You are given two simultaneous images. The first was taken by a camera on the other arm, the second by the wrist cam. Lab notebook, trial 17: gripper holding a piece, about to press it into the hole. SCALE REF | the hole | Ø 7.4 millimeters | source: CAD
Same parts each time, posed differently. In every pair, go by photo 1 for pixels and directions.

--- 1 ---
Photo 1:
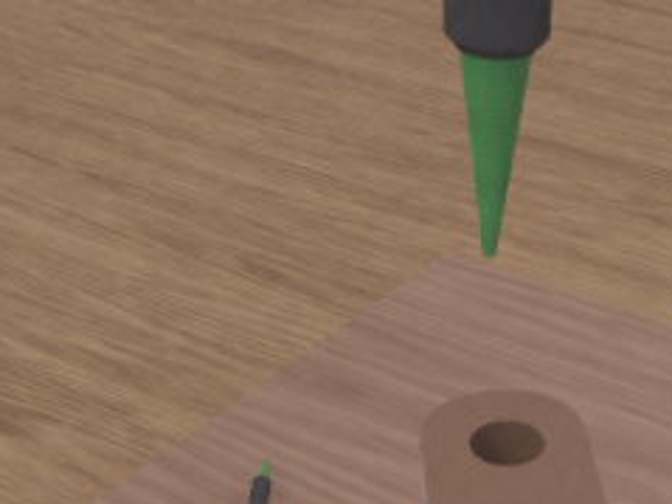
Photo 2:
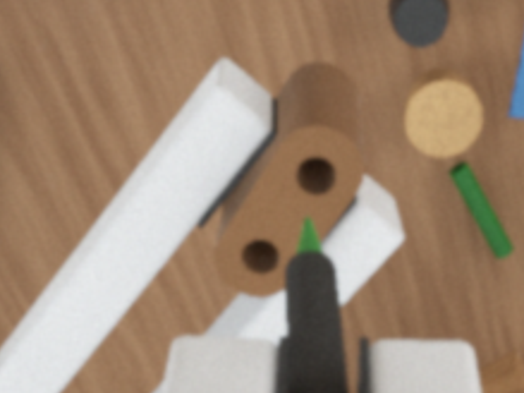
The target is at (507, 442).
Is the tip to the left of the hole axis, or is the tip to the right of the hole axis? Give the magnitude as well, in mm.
left, 1.6 mm

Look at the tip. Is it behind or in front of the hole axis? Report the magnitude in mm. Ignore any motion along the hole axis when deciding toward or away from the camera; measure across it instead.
behind, 0.2 mm

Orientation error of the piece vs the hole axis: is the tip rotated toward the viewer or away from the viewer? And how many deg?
toward, 2°

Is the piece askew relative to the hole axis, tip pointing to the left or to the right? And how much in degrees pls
left, 2°
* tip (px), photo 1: (489, 255)

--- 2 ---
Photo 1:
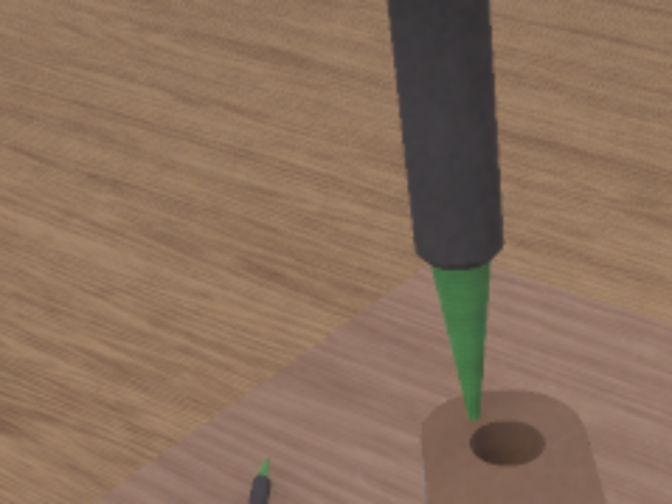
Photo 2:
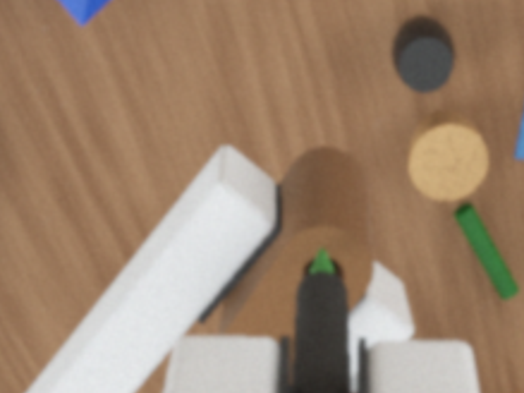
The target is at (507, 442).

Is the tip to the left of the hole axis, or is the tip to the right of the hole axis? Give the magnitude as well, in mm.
left, 3.2 mm

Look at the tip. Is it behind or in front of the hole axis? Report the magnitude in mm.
behind, 3.7 mm

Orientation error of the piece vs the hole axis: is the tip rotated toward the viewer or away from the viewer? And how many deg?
toward, 5°

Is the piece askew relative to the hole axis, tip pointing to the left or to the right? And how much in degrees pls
right, 3°
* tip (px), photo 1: (474, 418)

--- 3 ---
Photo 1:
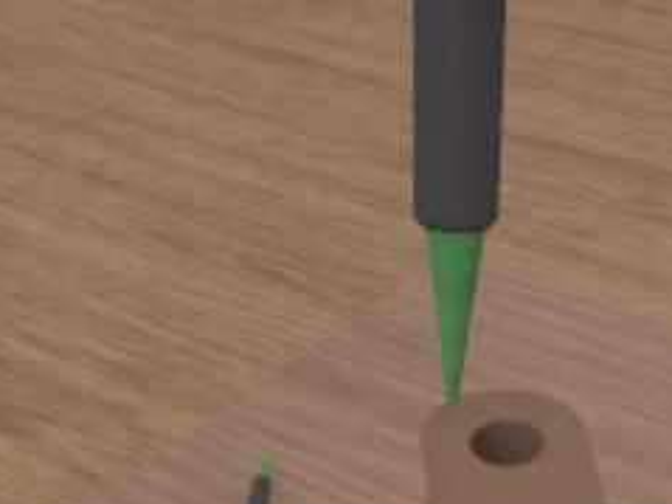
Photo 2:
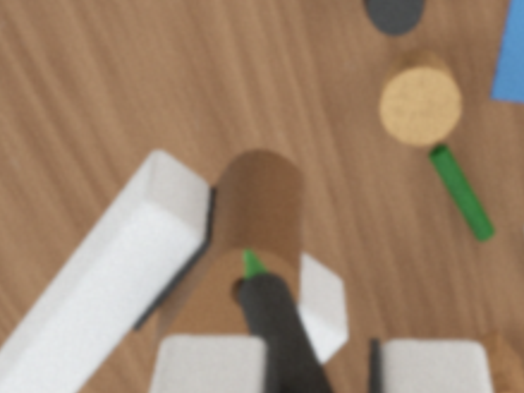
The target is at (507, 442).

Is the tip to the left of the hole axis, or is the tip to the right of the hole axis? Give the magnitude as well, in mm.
left, 5.4 mm

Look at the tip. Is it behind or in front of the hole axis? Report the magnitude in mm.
behind, 6.8 mm

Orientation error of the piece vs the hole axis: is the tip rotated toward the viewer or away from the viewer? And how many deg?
toward, 17°

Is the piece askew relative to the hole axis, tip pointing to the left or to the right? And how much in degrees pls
left, 3°
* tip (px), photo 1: (452, 400)

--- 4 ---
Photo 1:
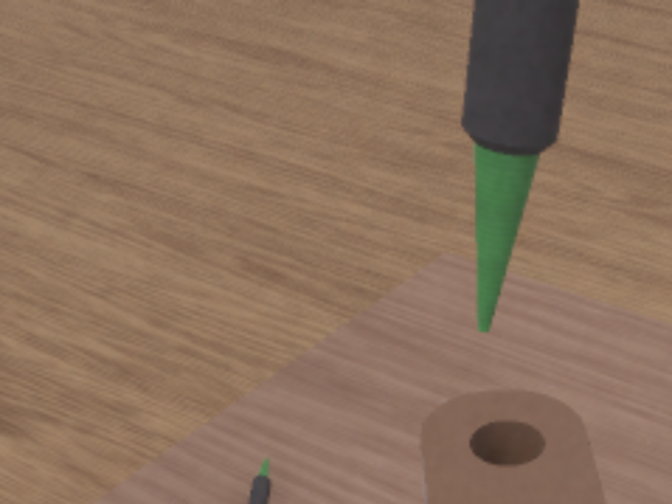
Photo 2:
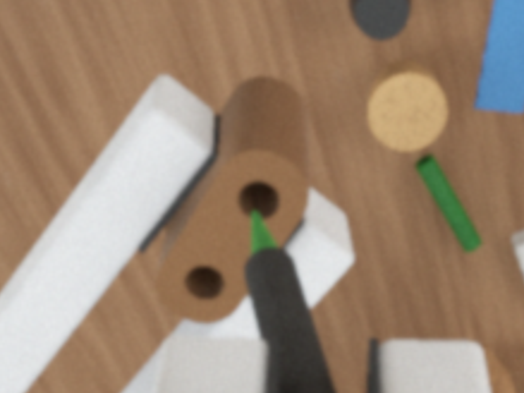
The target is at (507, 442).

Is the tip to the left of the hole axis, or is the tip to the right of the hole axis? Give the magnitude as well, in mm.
left, 2.2 mm

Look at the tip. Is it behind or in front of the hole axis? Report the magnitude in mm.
behind, 2.3 mm

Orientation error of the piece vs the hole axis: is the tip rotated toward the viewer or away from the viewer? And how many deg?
toward, 6°

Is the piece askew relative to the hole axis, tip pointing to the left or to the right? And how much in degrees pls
left, 8°
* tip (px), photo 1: (483, 329)
